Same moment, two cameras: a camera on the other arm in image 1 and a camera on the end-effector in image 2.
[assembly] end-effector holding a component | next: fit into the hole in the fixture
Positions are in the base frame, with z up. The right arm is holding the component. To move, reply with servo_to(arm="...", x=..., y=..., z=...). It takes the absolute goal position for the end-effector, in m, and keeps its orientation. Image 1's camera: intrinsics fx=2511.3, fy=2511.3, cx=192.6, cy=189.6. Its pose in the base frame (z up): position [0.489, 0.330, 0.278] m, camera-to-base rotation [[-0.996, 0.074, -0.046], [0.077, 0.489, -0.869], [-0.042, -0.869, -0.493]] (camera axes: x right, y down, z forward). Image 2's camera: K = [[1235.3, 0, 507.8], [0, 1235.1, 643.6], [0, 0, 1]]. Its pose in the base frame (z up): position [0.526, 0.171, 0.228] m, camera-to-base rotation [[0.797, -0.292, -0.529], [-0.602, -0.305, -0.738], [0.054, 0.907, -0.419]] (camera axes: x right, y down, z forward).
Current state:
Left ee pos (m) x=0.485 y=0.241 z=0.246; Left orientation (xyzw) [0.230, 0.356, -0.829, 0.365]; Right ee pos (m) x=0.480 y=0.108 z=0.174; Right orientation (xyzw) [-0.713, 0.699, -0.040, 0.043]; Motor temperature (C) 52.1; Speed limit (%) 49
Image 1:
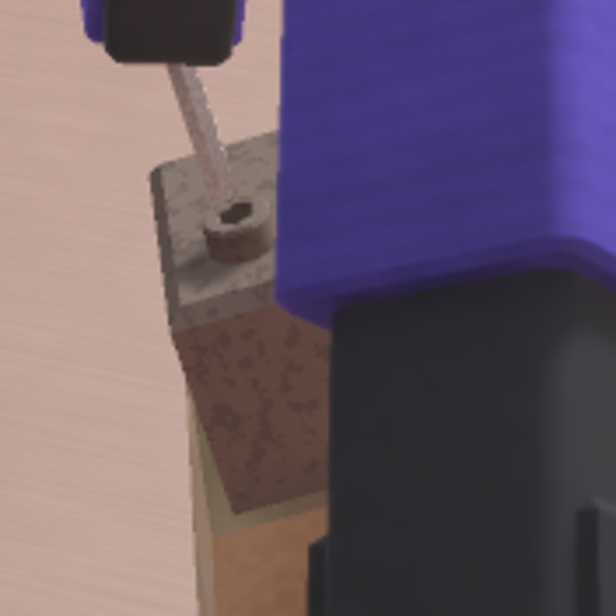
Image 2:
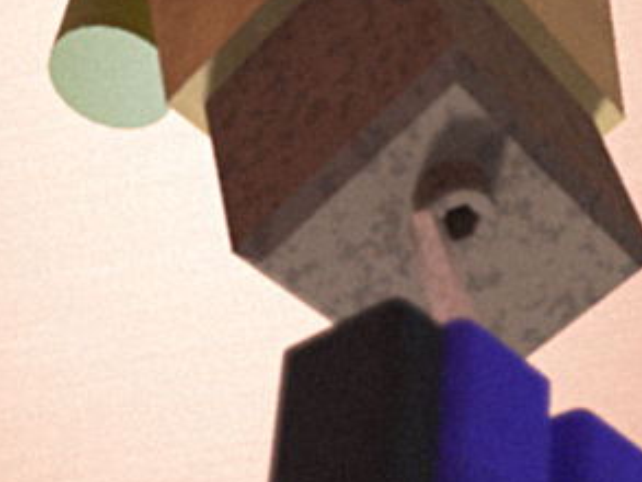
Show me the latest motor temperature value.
52.1 C
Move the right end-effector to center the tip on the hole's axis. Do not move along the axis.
servo_to(arm="right", x=0.480, y=0.101, z=0.174)
